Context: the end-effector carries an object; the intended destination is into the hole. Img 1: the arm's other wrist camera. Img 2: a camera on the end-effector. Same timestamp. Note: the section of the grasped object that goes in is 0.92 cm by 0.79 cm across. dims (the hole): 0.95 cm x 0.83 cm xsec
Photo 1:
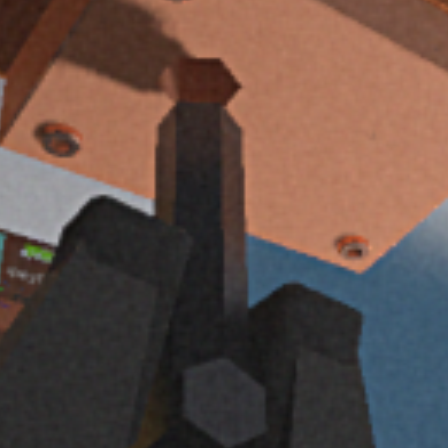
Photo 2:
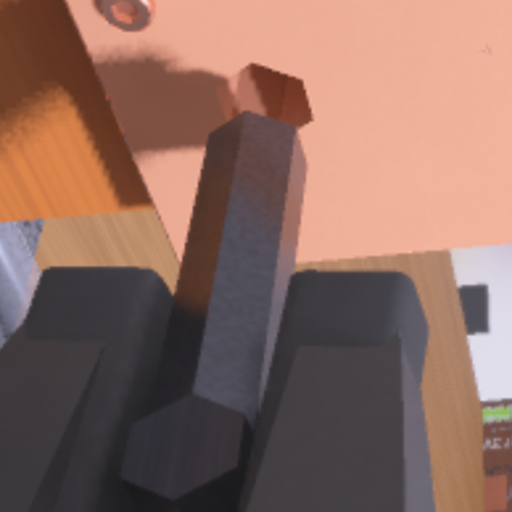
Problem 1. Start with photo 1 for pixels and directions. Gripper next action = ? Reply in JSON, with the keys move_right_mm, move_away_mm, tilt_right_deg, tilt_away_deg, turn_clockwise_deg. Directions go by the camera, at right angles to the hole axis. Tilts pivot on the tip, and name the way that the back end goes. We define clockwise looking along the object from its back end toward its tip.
{"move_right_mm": -0.1, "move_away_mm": -0.1, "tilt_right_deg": 0, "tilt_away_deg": 0, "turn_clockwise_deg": 0}
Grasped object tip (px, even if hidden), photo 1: (200, 124)
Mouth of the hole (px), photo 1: (199, 84)
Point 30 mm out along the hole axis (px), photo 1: (199, 296)
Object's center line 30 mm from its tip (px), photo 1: (200, 350)
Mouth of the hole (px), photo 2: (265, 103)
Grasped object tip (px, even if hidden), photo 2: (259, 145)
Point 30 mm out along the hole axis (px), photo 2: (225, 336)
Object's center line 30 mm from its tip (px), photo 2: (217, 398)
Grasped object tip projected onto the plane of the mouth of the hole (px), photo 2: (266, 104)
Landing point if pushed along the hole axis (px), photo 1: (200, 85)
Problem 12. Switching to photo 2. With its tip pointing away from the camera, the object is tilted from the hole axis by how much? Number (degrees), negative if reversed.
0
